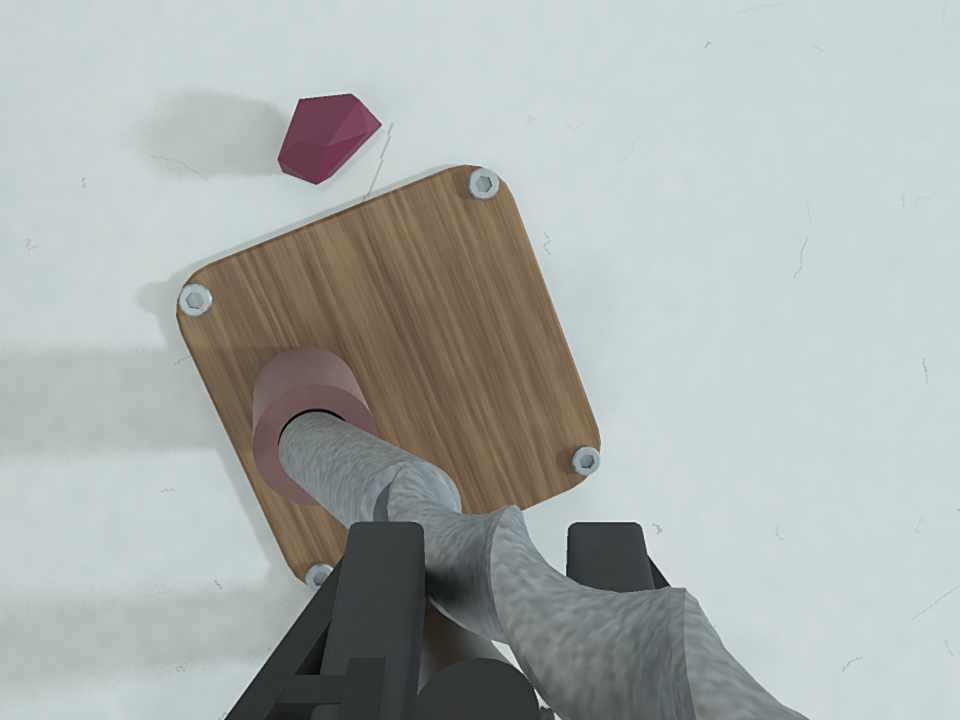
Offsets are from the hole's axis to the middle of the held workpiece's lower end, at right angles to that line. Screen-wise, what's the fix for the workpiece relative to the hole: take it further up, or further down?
Take it further down on the screen.

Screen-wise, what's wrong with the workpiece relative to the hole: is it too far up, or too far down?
It's too far up on the screen.

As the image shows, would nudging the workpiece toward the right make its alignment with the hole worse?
No

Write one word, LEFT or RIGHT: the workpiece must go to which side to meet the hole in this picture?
RIGHT

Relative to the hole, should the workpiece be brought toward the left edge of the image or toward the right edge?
It should be brought toward the right edge.

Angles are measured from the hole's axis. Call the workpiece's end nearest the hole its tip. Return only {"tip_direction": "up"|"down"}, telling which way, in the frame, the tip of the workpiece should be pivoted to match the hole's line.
{"tip_direction": "up"}

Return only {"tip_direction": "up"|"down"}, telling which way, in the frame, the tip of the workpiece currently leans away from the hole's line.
{"tip_direction": "down"}

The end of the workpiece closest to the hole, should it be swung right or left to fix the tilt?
It should be swung right.

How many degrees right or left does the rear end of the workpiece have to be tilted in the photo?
8° left.

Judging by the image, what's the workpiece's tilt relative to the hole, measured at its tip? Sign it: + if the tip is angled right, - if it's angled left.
-8°
